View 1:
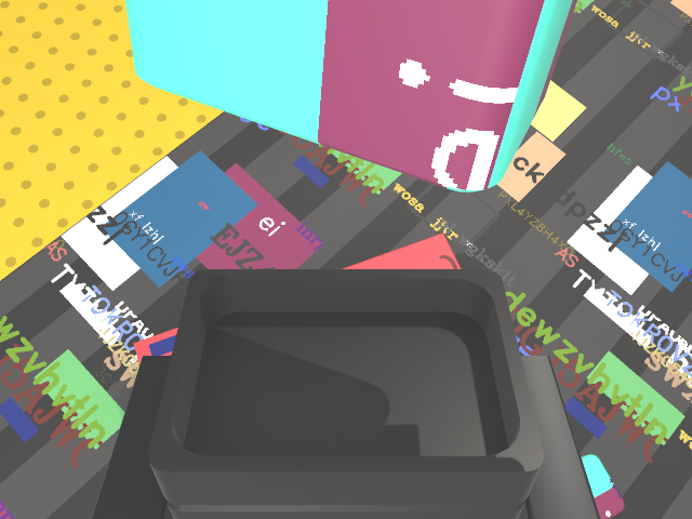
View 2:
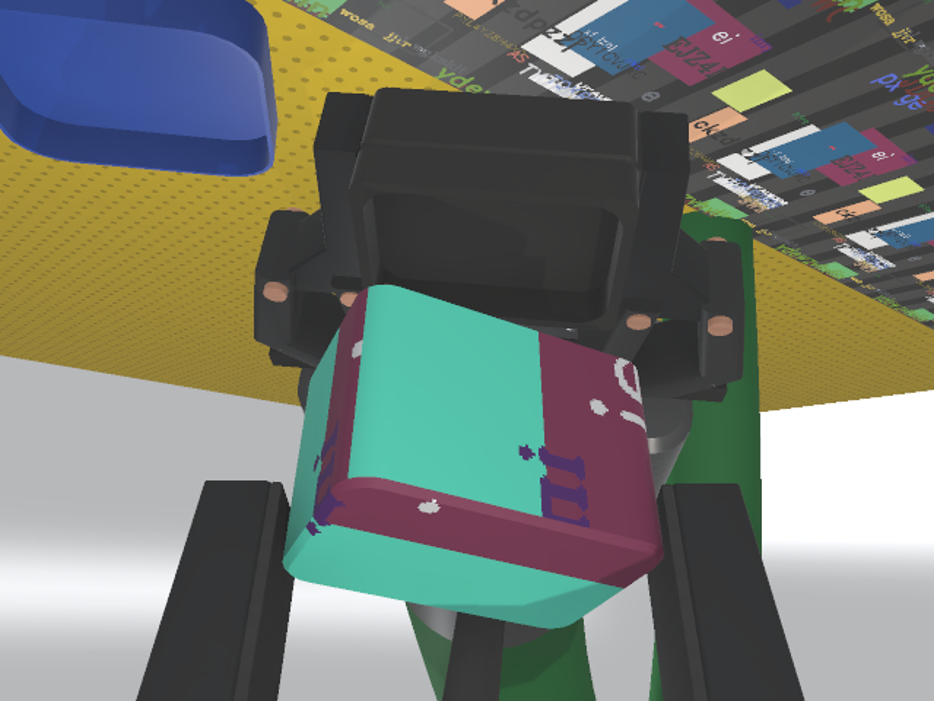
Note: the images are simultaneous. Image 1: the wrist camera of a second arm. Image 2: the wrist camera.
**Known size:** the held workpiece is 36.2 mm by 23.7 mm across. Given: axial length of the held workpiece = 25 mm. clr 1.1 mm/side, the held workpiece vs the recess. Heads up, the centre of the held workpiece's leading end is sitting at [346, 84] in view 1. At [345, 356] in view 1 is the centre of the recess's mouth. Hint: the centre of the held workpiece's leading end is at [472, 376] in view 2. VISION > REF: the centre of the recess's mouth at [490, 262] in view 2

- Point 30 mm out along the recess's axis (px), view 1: [345, 146]
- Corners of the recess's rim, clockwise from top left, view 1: [202, 278], [489, 278], [528, 456], [163, 456]
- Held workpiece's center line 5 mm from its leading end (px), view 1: [351, 35]
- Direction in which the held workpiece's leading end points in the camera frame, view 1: [-0.10, 0.73, 0.68]
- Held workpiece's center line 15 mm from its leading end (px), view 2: [471, 482]
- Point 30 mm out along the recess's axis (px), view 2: [471, 425]
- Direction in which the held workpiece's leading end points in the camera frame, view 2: [0.01, -0.78, 0.63]
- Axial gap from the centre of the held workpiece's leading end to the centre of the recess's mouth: 29.8 mm
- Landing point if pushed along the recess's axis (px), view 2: [492, 209]
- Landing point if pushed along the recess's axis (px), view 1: [346, 288]

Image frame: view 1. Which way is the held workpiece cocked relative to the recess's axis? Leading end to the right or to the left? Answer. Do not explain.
Left

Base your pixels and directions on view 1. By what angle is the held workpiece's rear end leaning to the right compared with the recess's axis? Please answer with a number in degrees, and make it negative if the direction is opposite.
5.5

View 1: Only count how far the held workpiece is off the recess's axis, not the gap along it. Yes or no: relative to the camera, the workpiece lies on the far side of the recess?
Yes

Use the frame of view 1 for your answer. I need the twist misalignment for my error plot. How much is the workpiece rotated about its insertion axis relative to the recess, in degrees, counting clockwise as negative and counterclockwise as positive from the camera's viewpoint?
-25.4°

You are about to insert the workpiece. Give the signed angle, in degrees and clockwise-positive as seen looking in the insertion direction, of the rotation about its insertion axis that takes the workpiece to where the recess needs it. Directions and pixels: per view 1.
-25.4°

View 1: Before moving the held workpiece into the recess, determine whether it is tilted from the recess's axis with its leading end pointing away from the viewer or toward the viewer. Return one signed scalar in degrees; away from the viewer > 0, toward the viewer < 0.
-1.6

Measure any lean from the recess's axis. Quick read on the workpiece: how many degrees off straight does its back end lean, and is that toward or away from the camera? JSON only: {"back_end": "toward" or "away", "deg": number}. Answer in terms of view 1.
{"back_end": "away", "deg": 1.6}

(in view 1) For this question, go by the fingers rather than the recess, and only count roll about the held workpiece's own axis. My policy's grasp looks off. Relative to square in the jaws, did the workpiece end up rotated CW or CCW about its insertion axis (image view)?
CW

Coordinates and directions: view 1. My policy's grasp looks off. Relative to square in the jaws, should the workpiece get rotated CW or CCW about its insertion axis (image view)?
CCW

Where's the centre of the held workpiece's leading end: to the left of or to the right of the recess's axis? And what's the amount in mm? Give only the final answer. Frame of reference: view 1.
0.1 mm right
